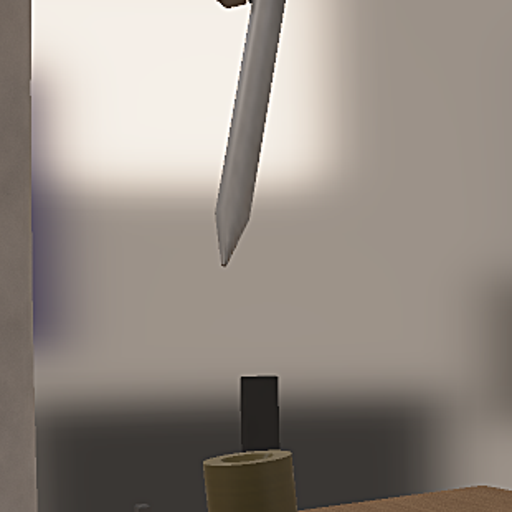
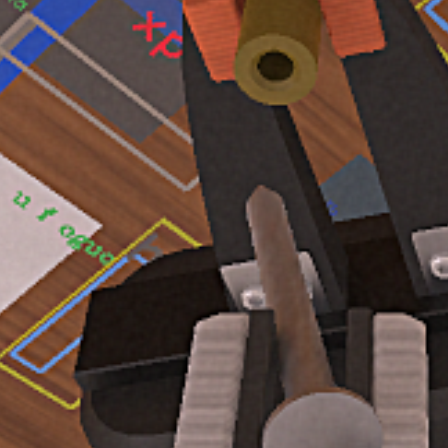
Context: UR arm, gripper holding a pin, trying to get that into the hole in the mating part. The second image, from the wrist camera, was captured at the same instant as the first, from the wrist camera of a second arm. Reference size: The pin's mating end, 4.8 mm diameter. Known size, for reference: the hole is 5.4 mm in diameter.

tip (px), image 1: (223, 265)
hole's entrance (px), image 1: (247, 457)
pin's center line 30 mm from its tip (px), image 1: (257, 68)
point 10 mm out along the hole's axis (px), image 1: (239, 386)
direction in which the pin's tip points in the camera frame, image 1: [-0.15, 0.97, -0.18]
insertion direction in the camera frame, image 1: [0.10, 0.99, 0.05]
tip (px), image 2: (260, 187)
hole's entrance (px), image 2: (275, 70)
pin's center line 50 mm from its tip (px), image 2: (304, 369)
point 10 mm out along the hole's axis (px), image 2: (269, 109)
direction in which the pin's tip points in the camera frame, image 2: [-0.19, -0.35, 0.92]
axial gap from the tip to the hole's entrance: 26.5 mm
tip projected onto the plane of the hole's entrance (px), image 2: (275, 78)
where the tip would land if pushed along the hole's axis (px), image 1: (244, 459)
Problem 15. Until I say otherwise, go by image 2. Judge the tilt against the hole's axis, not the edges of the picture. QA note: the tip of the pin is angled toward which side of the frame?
Left
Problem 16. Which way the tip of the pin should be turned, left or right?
It should be turned to the right.
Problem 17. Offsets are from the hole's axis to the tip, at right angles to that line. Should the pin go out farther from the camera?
No
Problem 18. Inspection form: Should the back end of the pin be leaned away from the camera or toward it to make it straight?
The back end should be leaned 18° away from the camera.
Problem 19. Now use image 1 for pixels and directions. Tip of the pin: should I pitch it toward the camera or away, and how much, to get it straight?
Away, 13°
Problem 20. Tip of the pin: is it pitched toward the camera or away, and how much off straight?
Toward, 13°
